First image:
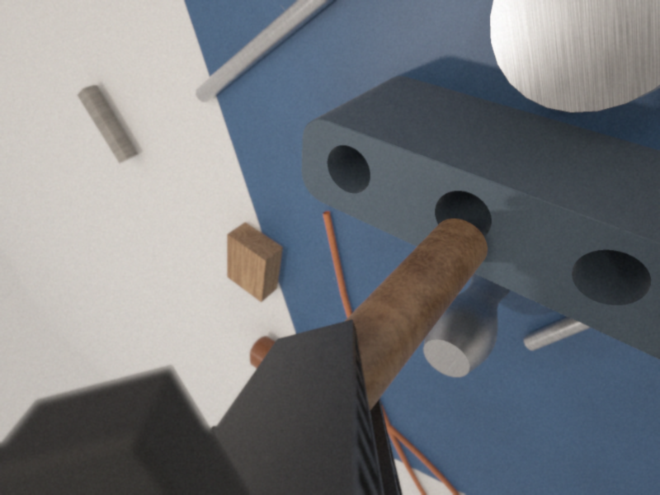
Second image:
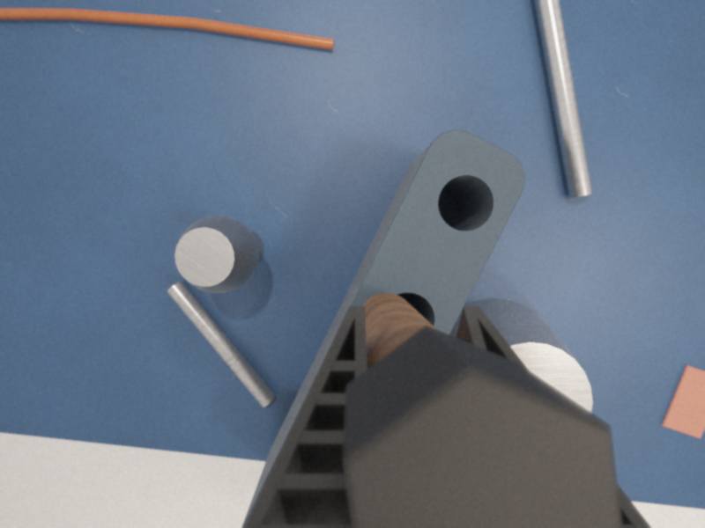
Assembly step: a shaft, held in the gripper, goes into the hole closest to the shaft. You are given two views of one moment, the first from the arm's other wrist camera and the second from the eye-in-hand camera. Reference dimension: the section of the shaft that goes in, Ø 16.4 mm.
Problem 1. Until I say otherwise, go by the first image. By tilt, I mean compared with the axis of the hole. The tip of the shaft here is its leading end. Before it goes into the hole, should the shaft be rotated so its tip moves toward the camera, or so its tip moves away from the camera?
It should be rotated so its tip moves away from the camera.
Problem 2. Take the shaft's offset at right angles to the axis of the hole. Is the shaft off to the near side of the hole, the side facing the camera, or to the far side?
far
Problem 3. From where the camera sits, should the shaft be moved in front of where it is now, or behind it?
in front
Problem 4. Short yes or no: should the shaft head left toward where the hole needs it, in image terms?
Yes
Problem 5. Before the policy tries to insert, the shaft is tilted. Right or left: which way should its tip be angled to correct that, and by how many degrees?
Left, 2 degrees
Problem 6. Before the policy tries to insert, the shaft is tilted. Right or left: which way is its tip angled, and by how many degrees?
Right, 2 degrees
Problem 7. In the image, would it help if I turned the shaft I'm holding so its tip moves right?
No
